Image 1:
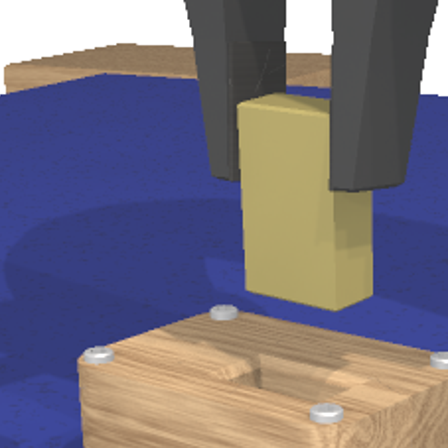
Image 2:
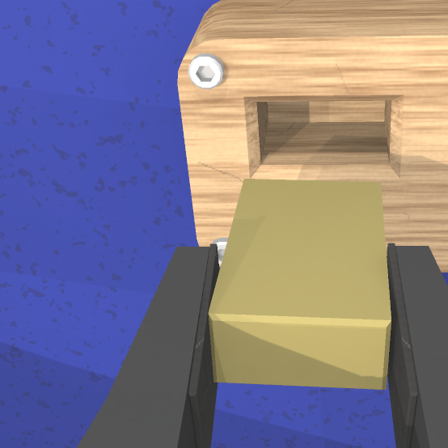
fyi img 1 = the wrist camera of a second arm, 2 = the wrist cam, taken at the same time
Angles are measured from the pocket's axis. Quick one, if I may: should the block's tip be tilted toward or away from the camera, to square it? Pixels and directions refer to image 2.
Toward

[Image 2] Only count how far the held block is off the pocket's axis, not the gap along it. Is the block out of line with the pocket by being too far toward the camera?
No

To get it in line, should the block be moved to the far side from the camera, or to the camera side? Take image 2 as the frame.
To the camera side, 5 mm.

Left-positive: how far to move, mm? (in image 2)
-2 mm

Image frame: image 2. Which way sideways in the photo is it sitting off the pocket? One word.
left

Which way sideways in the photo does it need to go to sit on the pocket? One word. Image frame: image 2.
right
